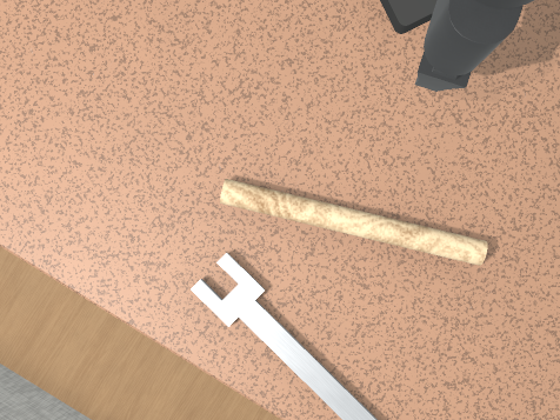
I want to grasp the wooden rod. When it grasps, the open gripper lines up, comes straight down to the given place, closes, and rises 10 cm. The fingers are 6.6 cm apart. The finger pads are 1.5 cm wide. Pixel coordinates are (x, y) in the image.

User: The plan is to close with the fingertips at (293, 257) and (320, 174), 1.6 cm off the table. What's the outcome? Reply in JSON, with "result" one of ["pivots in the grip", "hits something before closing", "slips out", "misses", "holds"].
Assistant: {"result": "slips out"}
